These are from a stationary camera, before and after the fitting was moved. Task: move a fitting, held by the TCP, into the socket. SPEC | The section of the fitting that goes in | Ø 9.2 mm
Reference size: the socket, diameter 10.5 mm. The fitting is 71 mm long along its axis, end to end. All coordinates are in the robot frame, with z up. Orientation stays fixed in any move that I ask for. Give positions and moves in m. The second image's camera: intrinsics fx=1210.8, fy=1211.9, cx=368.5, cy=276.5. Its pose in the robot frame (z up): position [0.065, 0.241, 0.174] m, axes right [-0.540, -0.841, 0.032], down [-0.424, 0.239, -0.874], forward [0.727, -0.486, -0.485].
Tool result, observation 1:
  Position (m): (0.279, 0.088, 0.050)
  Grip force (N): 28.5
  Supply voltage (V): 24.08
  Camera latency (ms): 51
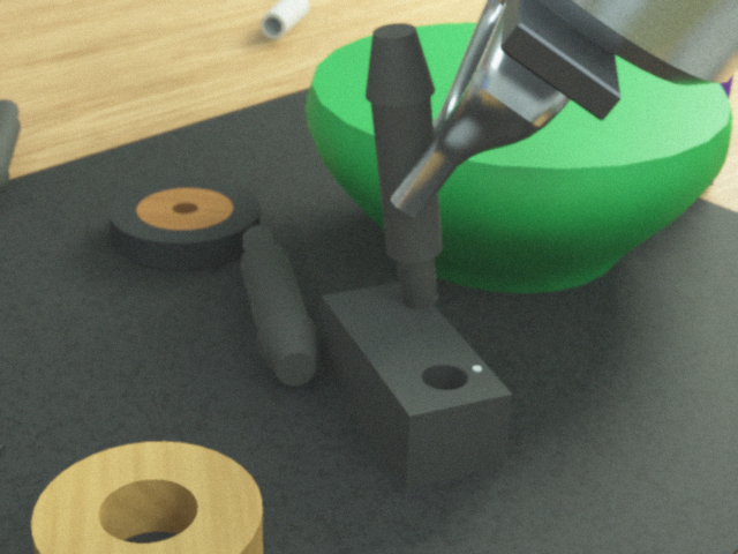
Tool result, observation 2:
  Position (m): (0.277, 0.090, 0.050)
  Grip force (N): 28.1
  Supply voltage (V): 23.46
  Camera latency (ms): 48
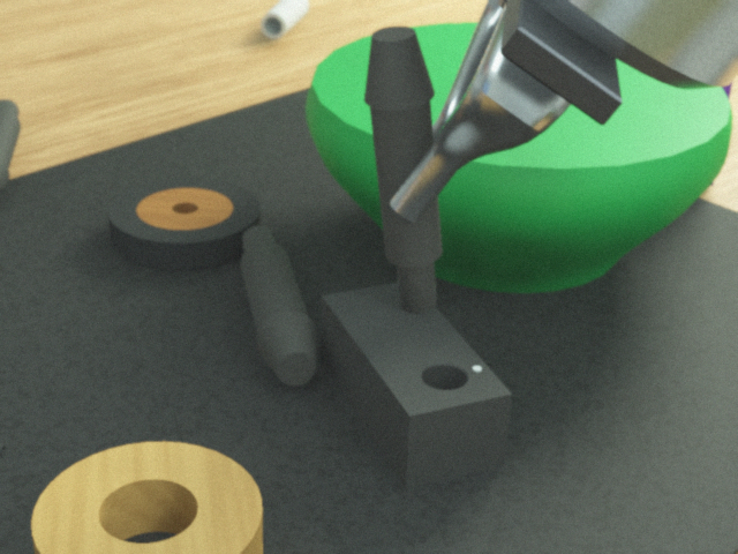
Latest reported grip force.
28.1 N

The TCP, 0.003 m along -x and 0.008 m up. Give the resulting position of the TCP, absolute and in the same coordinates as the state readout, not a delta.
(0.274, 0.090, 0.058)

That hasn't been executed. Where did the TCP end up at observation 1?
(0.279, 0.088, 0.050)

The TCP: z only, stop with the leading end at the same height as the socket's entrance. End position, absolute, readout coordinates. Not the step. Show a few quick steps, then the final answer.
Now at (0.277, 0.090, 0.050)
Move by (0.000, 0.000, -0.001)
x: 0.277 + 0.000 = 0.277
y: 0.090 + 0.000 = 0.090
z: 0.050 - 0.001 = 0.049
Answer: (0.277, 0.090, 0.049)
